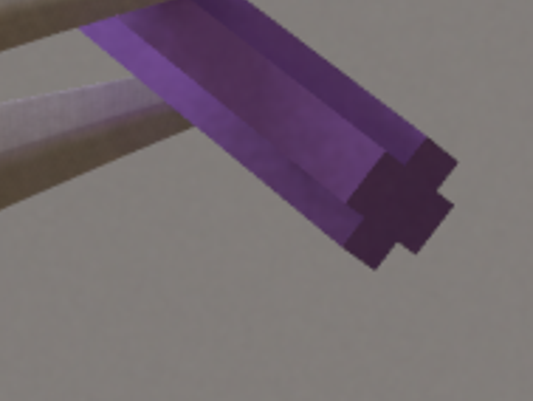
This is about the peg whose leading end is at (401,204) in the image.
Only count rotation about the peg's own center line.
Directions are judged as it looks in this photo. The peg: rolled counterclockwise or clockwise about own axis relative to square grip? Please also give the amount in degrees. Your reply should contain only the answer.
19° counterclockwise
